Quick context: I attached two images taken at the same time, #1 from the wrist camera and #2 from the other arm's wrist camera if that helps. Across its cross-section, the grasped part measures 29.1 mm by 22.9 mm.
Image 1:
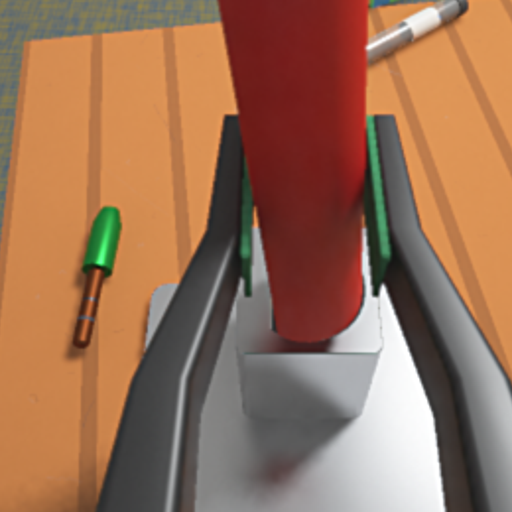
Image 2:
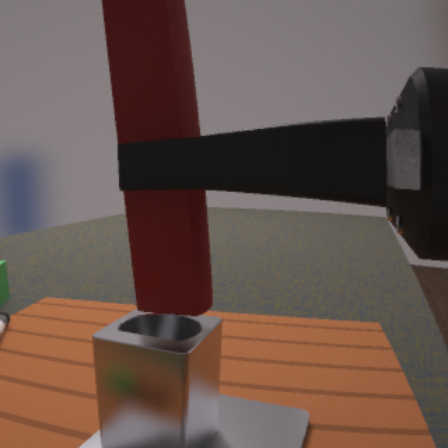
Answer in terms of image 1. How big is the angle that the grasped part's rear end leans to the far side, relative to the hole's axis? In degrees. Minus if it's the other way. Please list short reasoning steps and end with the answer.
Leading end at (307, 293)
50 mm back along its center line: (296, 177)
If it were straight, that would be at (316, 185)
The difference has a component of 6.2 px to the far side
At about 3.77 px/mm, that's 6.2 / 3.77 = 1.6 mm
Its rear end leans asin(1.6 / 50) = 2° that way, so its leading end points to the near side
Final answer: 2

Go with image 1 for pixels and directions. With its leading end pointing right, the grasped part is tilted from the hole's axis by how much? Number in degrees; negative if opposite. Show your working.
Leading end at (307, 293)
50 mm back along its center line: (296, 177)
If it were straight, that would be at (316, 185)
The difference has a component of 20.6 px left
At about 4.68 px/mm, that's 20.6 / 4.68 = 4.4 mm
Its rear end leans asin(4.4 / 50) = 5° that way, so its leading end points right
Final answer: 5

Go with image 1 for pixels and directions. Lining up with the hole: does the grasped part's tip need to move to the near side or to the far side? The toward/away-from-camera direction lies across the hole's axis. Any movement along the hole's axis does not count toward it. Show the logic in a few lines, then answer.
Image 1: leading end at (307, 293), hole at (307, 286)
Image 2: leading end at (175, 306), hole at (159, 326)
Let g be the gap along the axis, d the offset away from image 1's camera, and s the offset to the right in image 1
s ≈ 0.2 mm
In image 1 it looks -1.8 mm out along the axis: 0.46 g + 0.89 d = -1.8
In image 2 it looks 7.5 mm out along the axis: 0.94 g + 0.19 d + 0.3 s = 7.5
Solving: g = 9.3 mm, d = -6.8 mm
Final answer: Far side
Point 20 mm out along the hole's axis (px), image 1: (310, 250)
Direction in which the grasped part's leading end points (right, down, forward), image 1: [0.08, 0.65, 0.76]
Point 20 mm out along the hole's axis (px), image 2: (159, 277)
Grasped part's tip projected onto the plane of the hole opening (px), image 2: (175, 329)
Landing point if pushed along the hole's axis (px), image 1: (306, 308)

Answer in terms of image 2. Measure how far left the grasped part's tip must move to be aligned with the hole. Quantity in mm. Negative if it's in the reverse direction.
6.0

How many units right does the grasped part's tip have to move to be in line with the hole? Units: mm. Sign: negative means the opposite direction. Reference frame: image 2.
-6.0
